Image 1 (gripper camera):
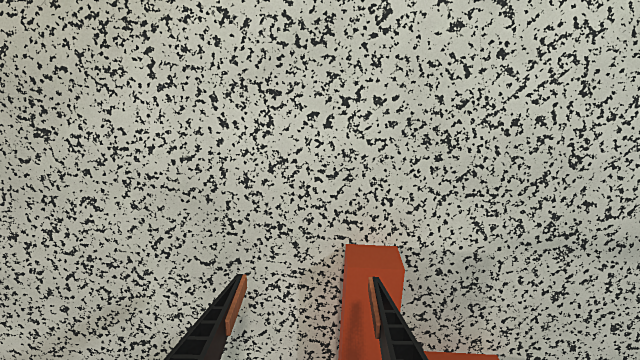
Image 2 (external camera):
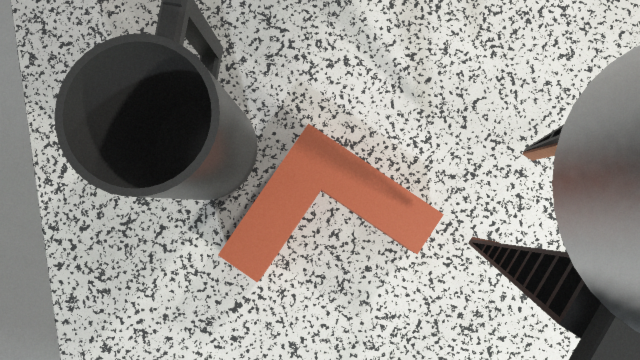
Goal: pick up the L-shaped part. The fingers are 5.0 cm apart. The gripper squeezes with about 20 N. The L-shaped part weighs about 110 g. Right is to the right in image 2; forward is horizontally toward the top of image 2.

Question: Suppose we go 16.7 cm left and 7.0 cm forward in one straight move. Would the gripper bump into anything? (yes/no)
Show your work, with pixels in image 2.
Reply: Path of the gripper's tip: (502, 198) to (180, 66)
Height above the table: 6.0 cm to 6.0 cm
After 12.6 cm, a finger hits the mug at (210, 146).
Answer: yes
